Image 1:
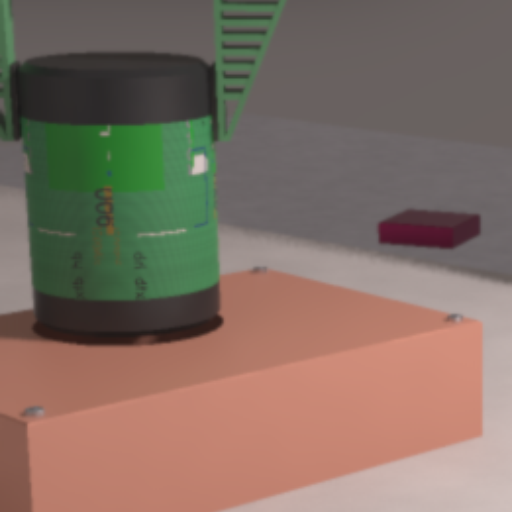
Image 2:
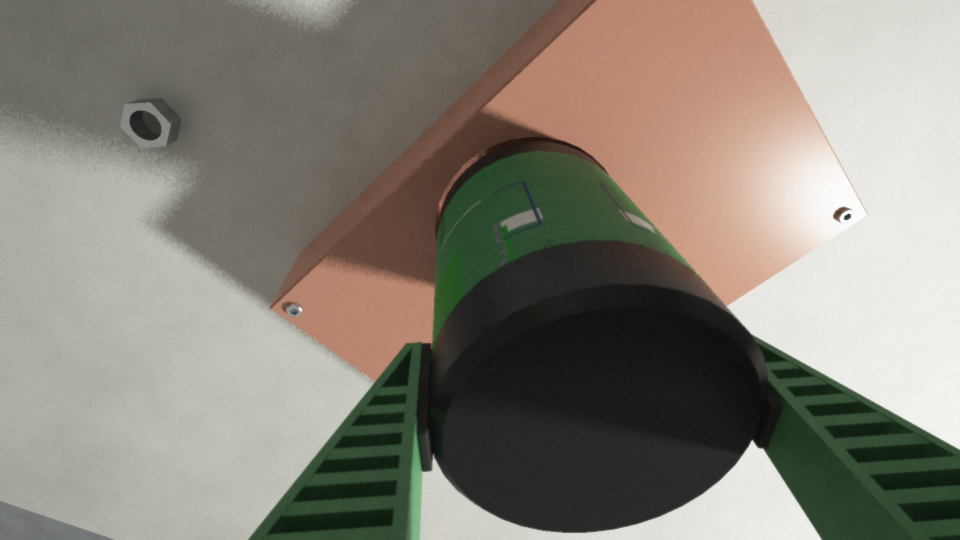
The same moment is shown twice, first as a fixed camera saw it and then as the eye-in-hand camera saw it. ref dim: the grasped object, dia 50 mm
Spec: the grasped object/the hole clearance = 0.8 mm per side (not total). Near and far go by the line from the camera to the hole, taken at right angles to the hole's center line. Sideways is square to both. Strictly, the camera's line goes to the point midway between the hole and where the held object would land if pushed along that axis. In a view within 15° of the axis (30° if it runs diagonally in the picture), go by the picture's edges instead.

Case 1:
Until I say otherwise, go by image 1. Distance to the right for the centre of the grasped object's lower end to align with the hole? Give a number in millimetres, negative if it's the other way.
0.0
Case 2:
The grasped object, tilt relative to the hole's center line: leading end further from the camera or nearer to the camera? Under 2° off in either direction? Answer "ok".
ok
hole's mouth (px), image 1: (128, 323)
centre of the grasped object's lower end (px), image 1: (128, 317)
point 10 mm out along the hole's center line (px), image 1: (127, 288)
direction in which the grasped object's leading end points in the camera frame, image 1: [-0.02, 0.96, 0.27]
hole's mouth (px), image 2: (528, 229)
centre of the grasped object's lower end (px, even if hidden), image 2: (528, 229)
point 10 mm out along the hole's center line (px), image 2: (533, 245)
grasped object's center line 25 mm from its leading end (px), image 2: (545, 276)
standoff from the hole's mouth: 1.5 mm
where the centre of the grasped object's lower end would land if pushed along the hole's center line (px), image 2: (528, 227)
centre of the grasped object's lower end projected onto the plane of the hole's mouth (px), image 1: (129, 322)
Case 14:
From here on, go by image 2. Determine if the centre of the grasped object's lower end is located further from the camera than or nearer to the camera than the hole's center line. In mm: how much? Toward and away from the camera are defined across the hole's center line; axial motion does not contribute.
0.5 mm nearer
